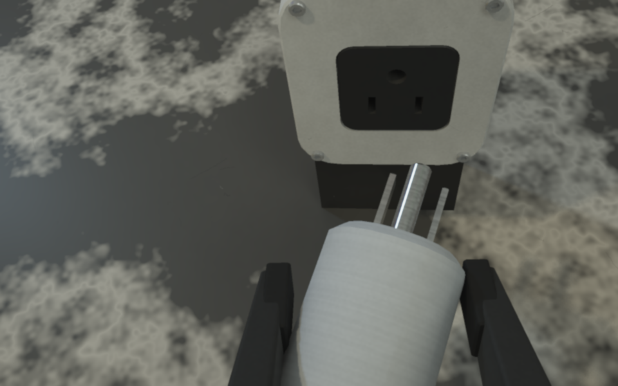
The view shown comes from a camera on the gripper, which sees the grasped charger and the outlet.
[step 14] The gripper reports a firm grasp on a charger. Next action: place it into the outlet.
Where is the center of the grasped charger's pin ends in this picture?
[420, 176]
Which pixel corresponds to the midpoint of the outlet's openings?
[395, 92]
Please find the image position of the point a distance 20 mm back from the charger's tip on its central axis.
[394, 256]
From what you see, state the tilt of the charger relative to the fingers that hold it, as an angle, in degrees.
35
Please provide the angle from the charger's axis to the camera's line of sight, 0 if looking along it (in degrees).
68
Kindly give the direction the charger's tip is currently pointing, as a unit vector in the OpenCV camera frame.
[0.34, -0.89, 0.30]
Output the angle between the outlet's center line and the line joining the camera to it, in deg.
47
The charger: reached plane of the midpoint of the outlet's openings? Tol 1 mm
no
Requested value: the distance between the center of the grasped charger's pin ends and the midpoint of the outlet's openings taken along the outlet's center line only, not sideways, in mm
29.8
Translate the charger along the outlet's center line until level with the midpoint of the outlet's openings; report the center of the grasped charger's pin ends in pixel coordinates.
[417, 82]
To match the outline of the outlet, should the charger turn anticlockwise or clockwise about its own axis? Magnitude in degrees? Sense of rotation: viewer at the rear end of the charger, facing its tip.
2 degrees anticlockwise
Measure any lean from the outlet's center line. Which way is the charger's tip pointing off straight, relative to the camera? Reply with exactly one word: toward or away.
toward
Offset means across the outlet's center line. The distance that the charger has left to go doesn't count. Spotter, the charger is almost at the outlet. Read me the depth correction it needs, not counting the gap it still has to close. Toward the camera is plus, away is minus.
-3.3 mm
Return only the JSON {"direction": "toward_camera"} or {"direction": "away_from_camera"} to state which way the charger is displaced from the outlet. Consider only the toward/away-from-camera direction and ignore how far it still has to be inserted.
{"direction": "toward_camera"}
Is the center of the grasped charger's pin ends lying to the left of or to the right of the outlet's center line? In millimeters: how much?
5.8 mm right
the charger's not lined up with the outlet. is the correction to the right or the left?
to the left
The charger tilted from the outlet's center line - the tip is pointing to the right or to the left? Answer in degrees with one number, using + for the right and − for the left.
17
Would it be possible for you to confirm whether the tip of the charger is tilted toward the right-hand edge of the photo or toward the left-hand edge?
It is tilted toward the right-hand edge.
